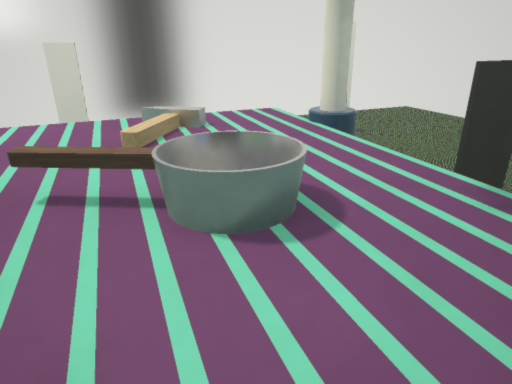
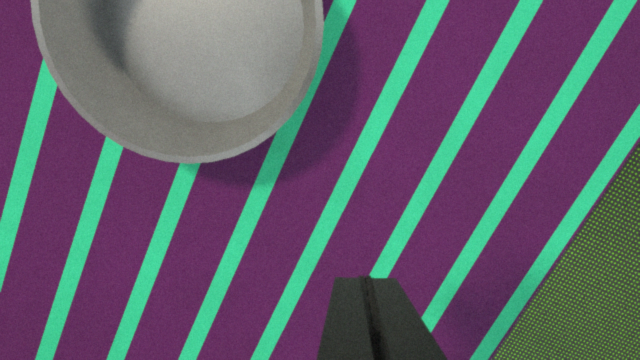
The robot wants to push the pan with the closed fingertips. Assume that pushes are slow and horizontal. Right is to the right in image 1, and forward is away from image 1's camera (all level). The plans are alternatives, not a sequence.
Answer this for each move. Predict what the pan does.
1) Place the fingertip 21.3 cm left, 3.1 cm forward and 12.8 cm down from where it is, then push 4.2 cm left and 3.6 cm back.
It slides, and turns counterclockwise by about 10° (seen from above).
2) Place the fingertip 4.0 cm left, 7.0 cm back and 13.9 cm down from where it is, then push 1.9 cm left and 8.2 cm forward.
It slides, and turns counterclockwise by about 35° (seen from above).
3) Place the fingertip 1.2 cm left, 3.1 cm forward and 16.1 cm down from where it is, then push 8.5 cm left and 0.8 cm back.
It slides, and turns counterclockwise by about 25° (seen from above).
